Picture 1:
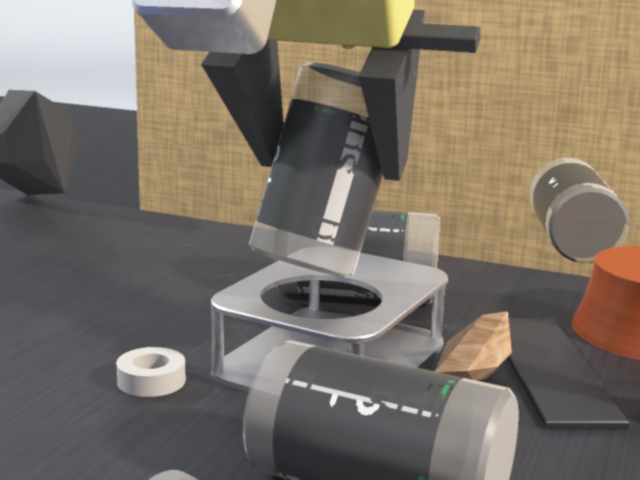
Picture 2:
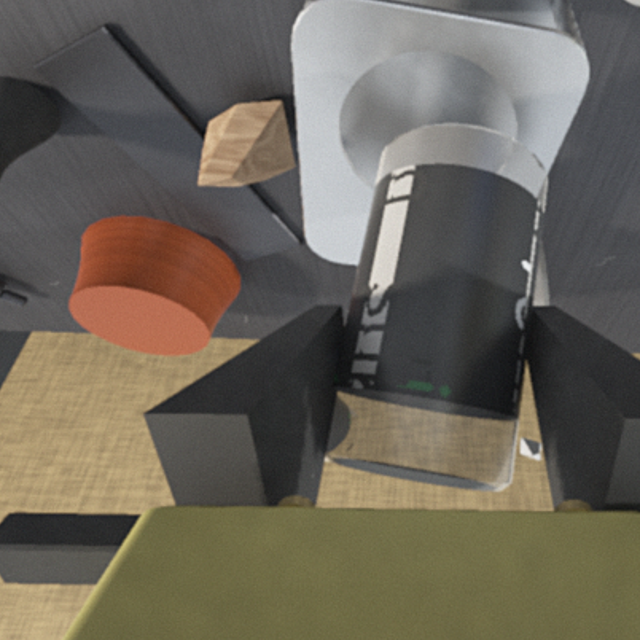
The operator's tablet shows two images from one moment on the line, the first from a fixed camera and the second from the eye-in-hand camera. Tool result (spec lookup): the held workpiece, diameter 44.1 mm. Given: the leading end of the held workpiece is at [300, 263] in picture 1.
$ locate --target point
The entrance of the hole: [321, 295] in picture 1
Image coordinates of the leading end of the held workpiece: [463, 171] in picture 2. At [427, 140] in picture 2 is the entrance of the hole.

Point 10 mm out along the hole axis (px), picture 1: [322, 272]
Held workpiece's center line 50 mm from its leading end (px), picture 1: [334, 144]
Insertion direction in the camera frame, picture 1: [-0.03, 0.95, 0.30]
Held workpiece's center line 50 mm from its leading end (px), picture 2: [433, 354]
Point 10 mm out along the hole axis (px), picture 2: [426, 163]
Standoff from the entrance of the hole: 12.1 mm
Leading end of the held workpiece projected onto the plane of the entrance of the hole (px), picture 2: [462, 142]
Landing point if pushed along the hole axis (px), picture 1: [299, 291]
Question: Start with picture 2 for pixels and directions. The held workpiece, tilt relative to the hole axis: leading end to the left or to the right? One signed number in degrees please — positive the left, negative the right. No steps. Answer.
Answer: -9
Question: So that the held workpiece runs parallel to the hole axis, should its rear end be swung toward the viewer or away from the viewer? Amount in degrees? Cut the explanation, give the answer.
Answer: Toward, 19°
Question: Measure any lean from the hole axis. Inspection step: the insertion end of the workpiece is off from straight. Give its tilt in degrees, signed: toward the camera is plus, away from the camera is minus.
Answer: 19°
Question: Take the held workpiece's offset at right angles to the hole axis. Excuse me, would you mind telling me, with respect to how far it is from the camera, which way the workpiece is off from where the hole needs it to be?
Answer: Too far from the camera
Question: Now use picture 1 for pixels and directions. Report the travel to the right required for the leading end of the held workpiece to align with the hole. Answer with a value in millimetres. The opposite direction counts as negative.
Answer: +9.0
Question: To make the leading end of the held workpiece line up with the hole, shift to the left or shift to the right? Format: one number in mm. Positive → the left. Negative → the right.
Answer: -9.0
